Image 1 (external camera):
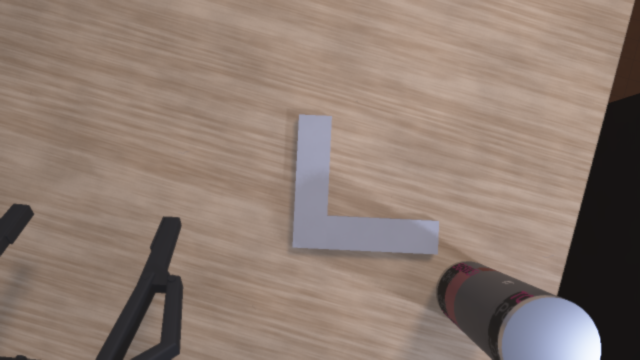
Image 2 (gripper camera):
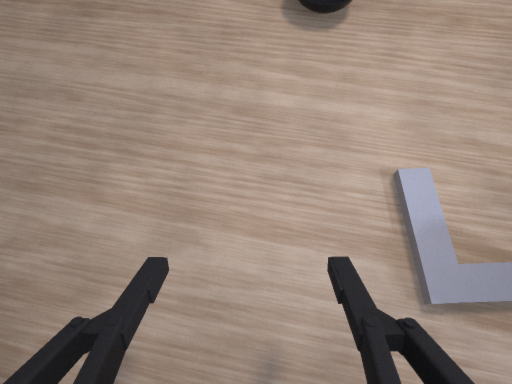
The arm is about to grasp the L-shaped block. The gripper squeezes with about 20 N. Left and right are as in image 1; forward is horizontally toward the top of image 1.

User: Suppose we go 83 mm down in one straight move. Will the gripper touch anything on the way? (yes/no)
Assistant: yes
